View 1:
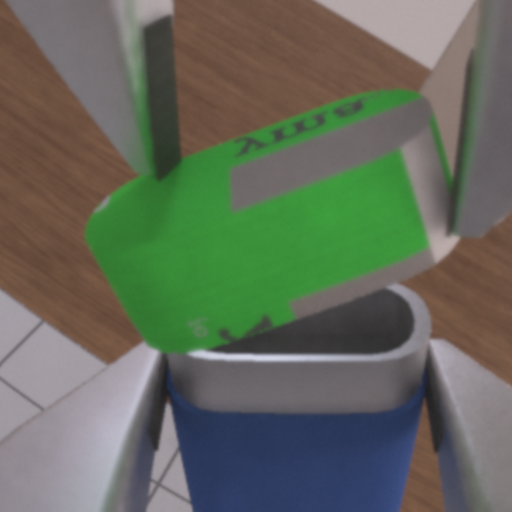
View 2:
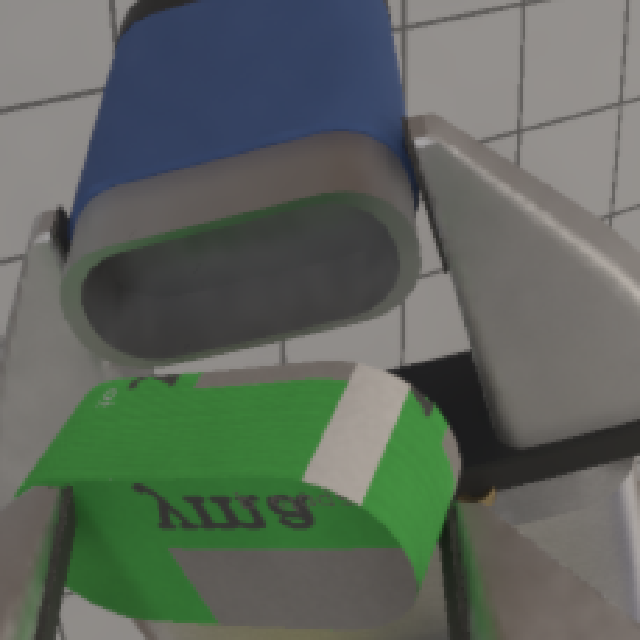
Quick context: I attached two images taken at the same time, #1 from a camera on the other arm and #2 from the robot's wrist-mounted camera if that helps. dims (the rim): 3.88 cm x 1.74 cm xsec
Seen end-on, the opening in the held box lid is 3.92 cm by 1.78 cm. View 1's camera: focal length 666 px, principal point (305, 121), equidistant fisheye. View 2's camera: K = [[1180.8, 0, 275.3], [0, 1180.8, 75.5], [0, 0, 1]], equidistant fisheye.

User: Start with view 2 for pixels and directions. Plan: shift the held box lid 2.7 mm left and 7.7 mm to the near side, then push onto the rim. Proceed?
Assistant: No. Swing the held box lid's tail end 20 degrees right and 2 degrees to the near side, pivoting on its leading end. Turn it 8 degrees clockwise, as seen from its tail end. Then make that move, and push it straight on.

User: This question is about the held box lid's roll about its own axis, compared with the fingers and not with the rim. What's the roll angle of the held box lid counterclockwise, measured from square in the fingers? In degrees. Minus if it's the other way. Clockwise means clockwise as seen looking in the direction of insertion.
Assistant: 27
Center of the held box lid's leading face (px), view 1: (297, 269)
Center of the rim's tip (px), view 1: (296, 317)
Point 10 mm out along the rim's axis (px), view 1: (297, 264)
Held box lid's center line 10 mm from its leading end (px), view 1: (267, 200)
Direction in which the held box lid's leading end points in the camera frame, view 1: [0.33, 0.88, 0.34]
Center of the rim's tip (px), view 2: (237, 285)
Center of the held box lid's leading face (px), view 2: (258, 446)
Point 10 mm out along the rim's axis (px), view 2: (234, 349)
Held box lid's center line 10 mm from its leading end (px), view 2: (218, 519)
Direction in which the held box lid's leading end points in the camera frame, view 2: [0.35, -0.47, 0.81]
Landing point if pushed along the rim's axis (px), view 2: (261, 341)
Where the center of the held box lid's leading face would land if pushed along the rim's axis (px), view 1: (296, 358)
